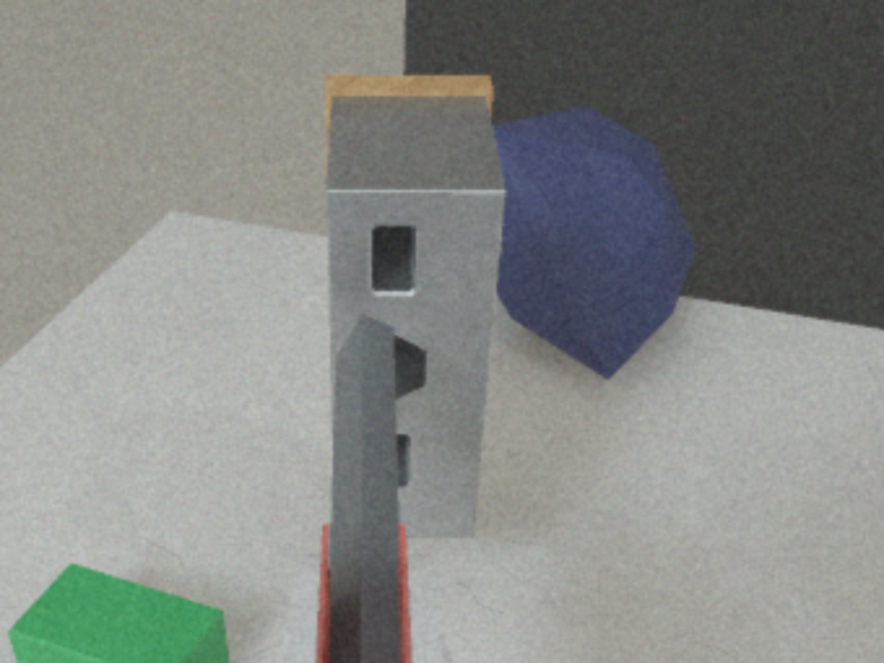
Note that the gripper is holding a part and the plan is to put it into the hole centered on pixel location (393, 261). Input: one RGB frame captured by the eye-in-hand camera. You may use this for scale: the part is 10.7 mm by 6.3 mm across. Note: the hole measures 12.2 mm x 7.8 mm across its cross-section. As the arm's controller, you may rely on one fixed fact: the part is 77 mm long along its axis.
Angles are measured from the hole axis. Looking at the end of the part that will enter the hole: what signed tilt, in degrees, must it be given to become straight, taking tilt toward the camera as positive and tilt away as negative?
-6°
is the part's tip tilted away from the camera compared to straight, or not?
no
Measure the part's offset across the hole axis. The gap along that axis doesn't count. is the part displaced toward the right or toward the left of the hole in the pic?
toward the left
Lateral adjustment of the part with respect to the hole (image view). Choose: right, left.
Right
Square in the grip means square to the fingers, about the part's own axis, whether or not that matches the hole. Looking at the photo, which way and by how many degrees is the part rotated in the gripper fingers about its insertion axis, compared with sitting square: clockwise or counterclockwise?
clockwise, 27°
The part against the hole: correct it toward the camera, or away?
toward the camera
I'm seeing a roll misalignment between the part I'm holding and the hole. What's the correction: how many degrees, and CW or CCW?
27° CCW
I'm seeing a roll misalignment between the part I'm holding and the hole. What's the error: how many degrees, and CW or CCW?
27° CW
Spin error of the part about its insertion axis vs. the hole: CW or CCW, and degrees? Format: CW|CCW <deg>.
CW 27
